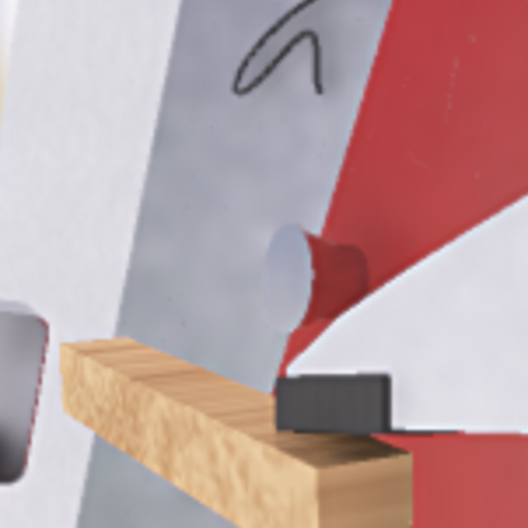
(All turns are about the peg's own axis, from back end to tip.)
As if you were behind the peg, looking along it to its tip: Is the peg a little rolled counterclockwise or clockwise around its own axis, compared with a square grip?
counterclockwise

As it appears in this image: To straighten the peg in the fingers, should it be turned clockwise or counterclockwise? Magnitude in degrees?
7° clockwise

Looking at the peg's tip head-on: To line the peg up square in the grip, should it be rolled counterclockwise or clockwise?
counterclockwise
